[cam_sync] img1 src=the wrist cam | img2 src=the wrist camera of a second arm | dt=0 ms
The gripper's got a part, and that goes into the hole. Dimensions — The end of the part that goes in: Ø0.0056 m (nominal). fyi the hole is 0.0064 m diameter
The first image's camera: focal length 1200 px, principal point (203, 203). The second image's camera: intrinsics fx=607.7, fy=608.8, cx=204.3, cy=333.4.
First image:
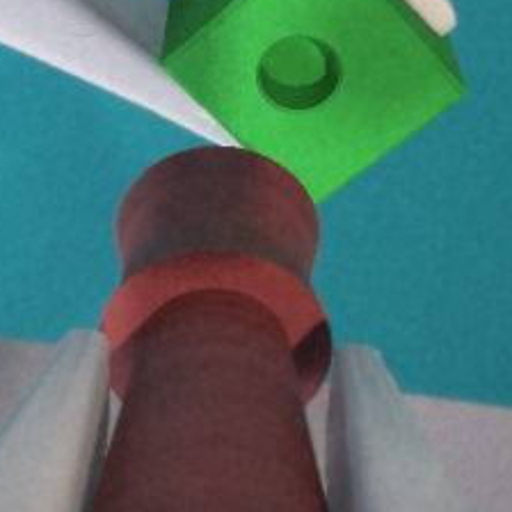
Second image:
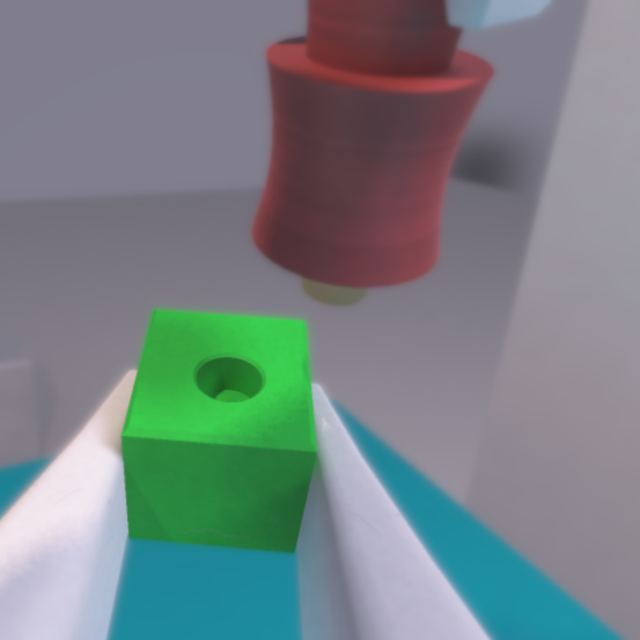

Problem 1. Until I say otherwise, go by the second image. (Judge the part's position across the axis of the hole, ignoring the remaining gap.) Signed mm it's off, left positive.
-8.1 mm

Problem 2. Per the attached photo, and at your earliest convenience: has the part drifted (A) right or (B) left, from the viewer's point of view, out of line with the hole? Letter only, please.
A
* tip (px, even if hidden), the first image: (218, 201)
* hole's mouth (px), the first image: (299, 75)
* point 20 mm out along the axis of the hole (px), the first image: (309, 203)
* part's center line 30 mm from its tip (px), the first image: (210, 490)
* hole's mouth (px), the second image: (229, 376)
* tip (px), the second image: (333, 287)
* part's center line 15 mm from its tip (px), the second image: (368, 103)
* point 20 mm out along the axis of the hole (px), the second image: (245, 178)
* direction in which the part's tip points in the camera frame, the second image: [-0.03, 0.79, 0.61]
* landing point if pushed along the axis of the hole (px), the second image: (314, 385)
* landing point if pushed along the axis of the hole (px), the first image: (222, 133)
